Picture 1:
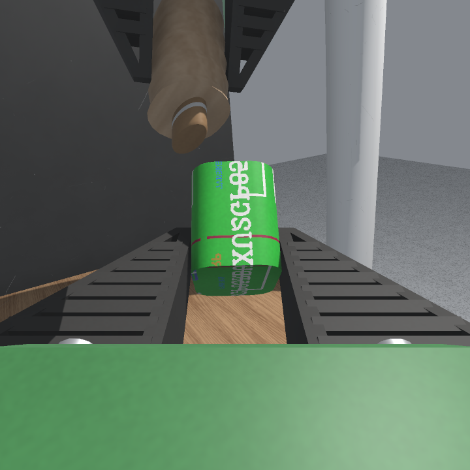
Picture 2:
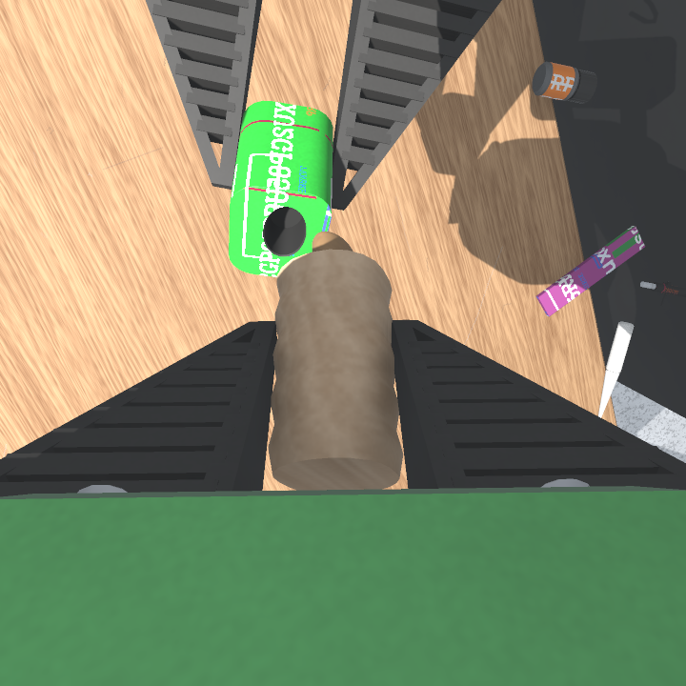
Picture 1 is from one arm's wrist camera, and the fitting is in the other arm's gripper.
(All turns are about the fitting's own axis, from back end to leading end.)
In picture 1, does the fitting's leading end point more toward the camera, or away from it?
toward
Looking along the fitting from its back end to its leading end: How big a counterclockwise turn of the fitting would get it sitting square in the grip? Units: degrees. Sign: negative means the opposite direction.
-22
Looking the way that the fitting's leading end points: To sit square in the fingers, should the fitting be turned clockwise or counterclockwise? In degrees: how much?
clockwise, 22 degrees
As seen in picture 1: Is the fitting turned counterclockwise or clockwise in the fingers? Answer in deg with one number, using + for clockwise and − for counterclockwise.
22
